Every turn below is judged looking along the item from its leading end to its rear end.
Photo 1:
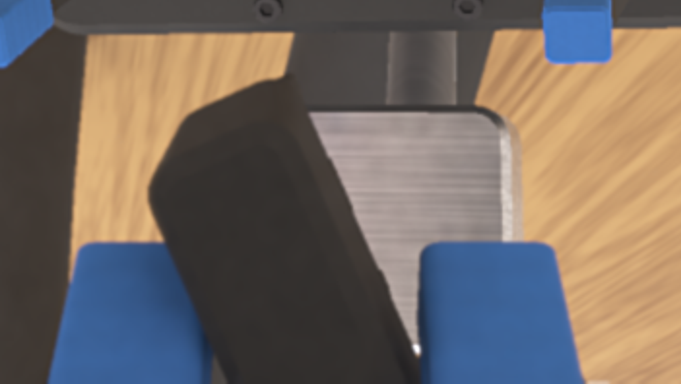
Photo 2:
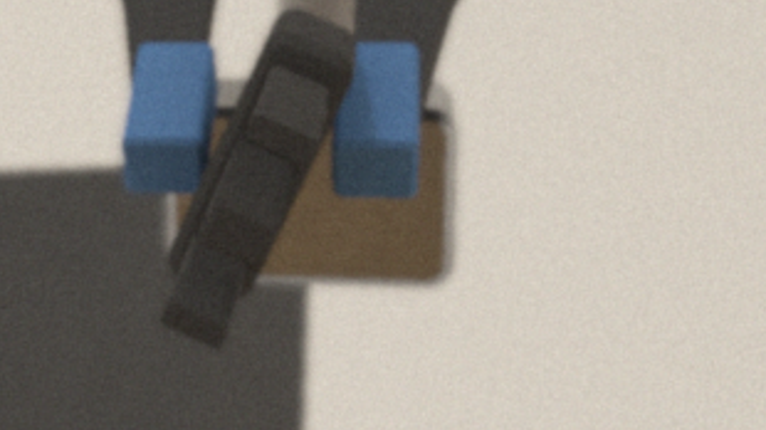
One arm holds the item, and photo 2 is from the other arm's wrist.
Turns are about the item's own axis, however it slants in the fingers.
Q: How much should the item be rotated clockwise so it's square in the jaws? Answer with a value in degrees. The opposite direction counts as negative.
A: -24
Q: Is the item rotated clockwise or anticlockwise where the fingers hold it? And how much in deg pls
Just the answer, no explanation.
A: 24° clockwise
